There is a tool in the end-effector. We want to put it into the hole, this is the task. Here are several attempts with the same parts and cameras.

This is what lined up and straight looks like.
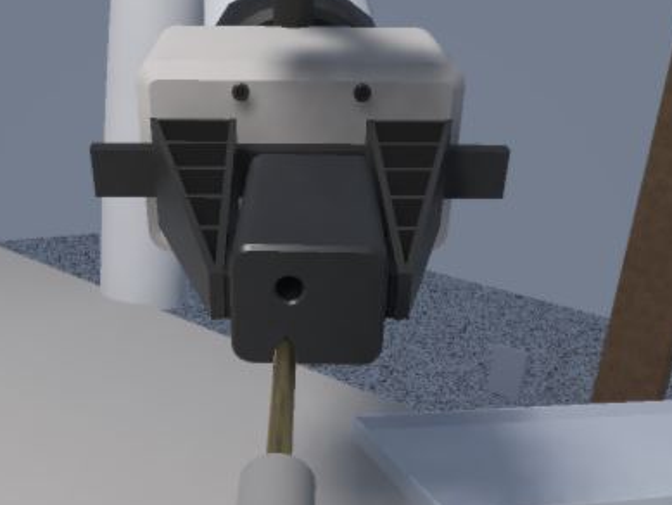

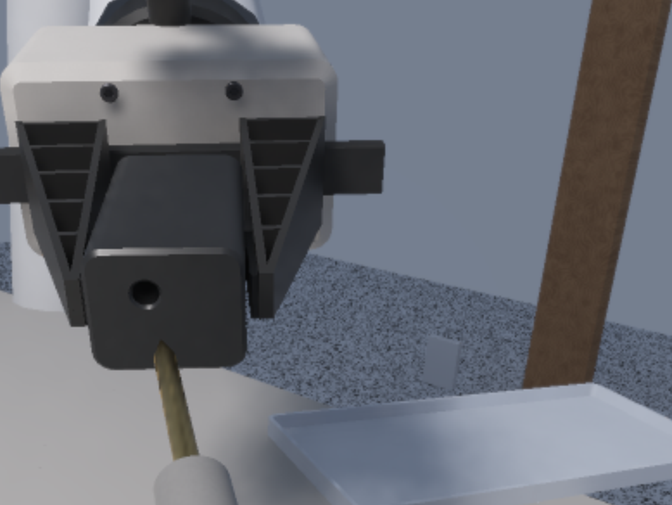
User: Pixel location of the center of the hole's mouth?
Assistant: (145, 294)
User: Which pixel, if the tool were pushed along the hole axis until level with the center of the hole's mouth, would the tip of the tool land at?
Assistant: (167, 295)
